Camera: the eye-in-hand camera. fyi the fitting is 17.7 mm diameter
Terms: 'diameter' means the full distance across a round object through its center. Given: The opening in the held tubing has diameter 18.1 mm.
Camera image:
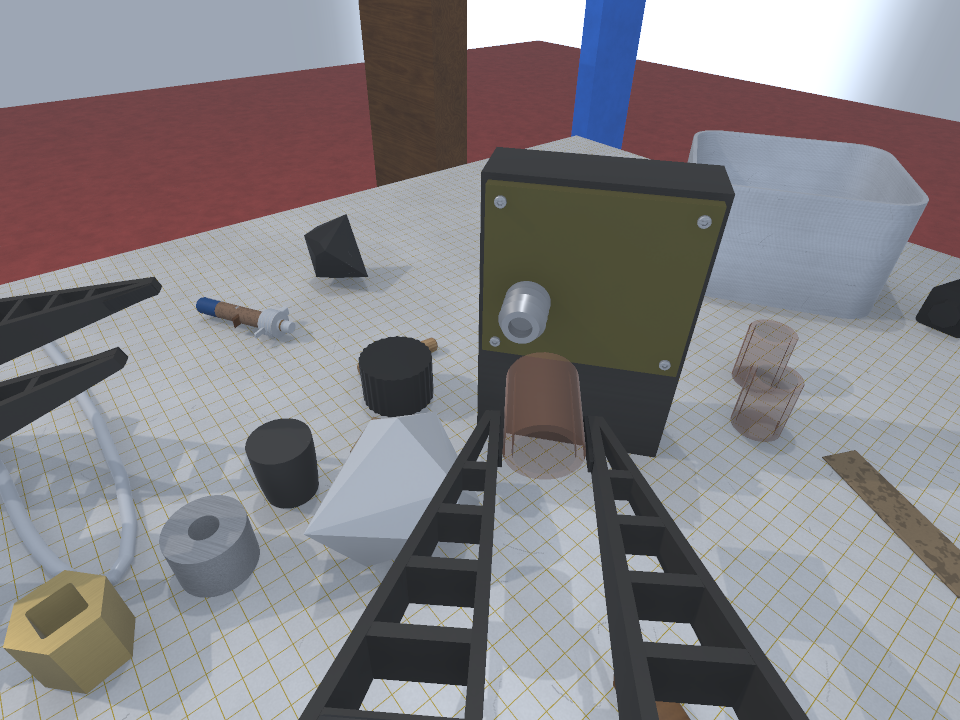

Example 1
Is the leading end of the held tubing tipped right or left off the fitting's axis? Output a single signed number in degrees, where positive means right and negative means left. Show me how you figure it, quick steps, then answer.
Leading end at (542, 379)
30 mm back along its center line: (543, 451)
If it were straight, that would be at (528, 446)
The difference has a component of 16.0 px right
At about 3.59 px/mm, that's 16.0 / 3.59 = 4.5 mm
Its tail end leans asin(4.5 / 30) = 9° that way, so its leading end points left
So: -9
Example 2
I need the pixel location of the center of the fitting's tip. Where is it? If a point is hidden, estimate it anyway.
(520, 327)
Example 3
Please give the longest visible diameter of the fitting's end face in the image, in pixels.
38 px
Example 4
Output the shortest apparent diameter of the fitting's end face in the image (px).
31 px
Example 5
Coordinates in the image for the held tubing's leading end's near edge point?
(549, 352)
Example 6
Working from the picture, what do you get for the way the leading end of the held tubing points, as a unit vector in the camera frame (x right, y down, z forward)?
[0.07, -0.64, 0.76]
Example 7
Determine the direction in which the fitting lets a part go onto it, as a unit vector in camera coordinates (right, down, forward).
[0.21, -0.60, 0.77]
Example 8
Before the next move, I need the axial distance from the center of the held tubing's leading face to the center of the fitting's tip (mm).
25.6 mm
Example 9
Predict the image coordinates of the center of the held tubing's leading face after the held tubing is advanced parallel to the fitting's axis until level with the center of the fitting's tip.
(551, 334)
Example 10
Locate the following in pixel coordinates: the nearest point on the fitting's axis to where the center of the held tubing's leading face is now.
(507, 371)
